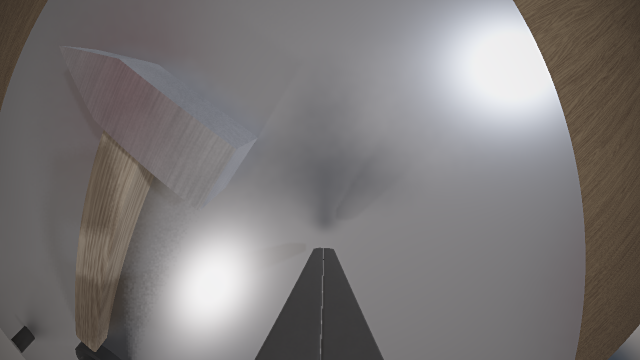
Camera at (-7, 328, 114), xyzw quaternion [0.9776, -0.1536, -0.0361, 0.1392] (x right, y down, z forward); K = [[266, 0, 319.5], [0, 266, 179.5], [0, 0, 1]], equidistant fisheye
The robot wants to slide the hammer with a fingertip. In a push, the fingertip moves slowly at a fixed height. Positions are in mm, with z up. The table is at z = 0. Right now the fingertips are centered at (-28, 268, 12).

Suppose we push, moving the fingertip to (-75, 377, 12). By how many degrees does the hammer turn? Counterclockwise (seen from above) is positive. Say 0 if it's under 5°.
38

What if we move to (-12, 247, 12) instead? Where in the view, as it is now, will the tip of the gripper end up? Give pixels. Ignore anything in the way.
(368, 276)
